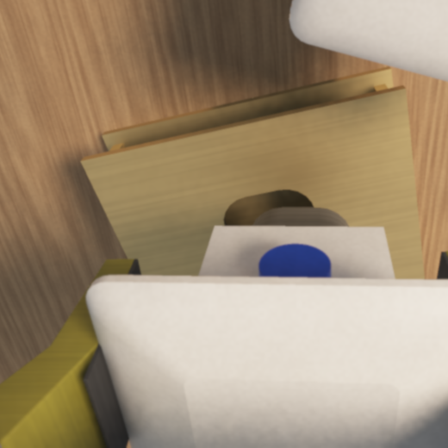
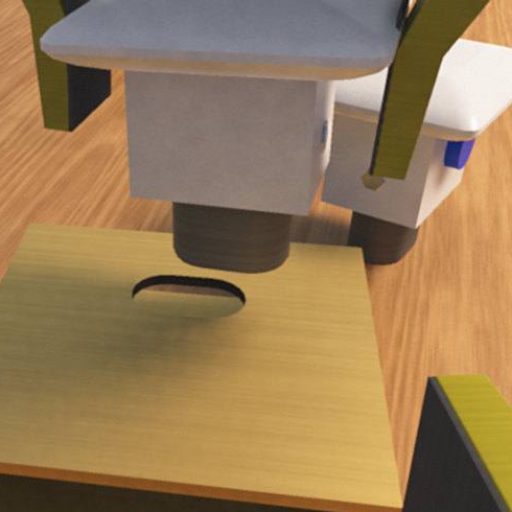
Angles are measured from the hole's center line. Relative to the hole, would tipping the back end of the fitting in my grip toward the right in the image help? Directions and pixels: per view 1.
Yes
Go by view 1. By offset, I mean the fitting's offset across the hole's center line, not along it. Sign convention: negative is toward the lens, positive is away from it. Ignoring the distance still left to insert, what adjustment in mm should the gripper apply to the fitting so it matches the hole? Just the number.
2.4
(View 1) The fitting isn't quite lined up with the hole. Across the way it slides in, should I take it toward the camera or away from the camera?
away
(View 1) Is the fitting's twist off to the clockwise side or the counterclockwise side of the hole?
clockwise
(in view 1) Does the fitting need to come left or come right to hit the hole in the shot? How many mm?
Left, 7.8 mm
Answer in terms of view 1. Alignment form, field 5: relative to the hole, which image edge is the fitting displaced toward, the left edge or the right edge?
Right edge
